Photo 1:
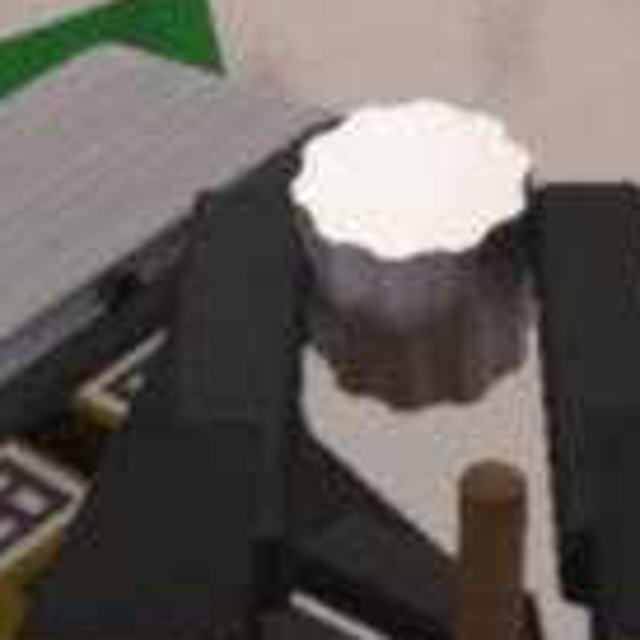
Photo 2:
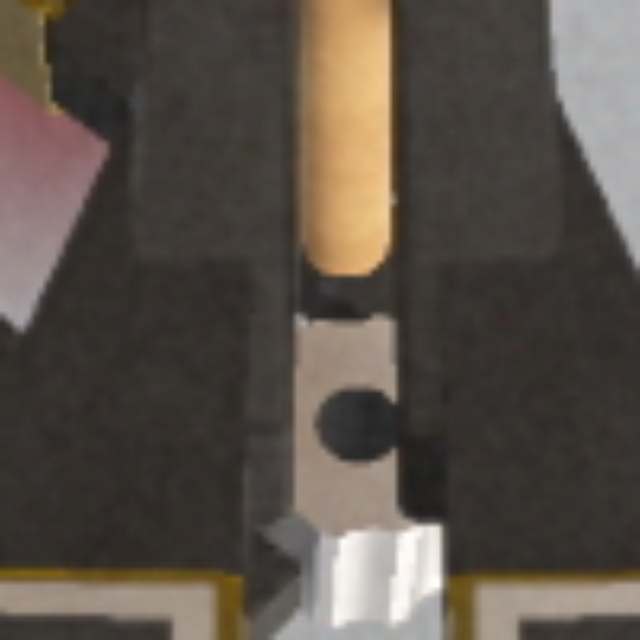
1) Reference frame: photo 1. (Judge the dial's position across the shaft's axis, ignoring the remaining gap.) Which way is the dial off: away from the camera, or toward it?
away
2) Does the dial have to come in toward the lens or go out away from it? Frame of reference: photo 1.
in
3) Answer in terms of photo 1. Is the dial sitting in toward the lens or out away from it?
out
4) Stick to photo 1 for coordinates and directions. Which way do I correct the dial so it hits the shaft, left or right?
right
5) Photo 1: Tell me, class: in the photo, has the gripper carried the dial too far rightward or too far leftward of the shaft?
It has carried it too far leftward.
